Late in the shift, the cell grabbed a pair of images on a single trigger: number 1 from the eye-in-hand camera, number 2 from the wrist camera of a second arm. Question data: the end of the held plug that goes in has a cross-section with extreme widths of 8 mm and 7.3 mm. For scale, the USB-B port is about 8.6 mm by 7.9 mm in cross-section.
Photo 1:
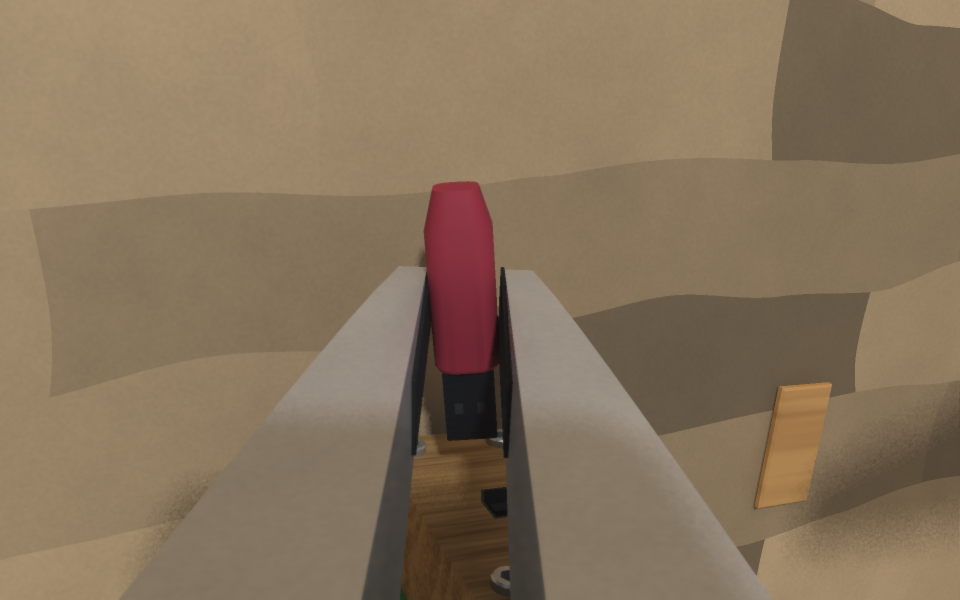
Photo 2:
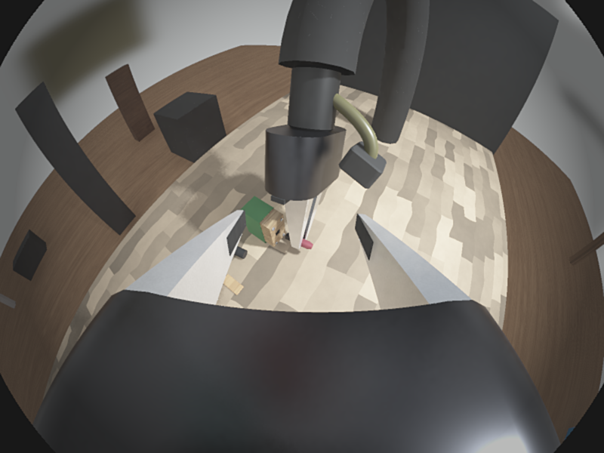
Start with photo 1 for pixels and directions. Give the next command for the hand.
Swing the held plug's rear end 9° right and 5° away from the camera, pivoting on its tip. Turn it 22° counterclockwise, as seen from its rear end. Move the held plug 7.4 mm right and 3.3 mm towards the camera. Then guide it straight in.
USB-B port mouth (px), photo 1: [510, 501]
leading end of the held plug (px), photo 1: [472, 429]
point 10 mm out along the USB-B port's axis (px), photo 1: [517, 444]
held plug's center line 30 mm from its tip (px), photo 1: [460, 251]
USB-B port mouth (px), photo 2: [277, 232]
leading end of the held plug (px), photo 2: [286, 235]
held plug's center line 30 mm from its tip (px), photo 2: [305, 244]
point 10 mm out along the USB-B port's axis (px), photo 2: [283, 236]
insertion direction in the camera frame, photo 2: [-0.82, -0.49, 0.30]
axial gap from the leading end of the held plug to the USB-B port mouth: 10.2 mm
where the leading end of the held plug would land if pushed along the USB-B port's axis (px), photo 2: [280, 232]
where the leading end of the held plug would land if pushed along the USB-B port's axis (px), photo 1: [466, 485]
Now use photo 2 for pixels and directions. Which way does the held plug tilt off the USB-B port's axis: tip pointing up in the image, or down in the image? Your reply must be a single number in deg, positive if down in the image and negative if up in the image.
+9
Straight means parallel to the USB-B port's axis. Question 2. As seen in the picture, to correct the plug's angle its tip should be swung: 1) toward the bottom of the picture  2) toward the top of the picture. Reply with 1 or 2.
2
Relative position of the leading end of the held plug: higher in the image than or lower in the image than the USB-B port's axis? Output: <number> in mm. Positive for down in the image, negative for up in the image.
-2.5
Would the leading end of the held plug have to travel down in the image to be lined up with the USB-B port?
yes
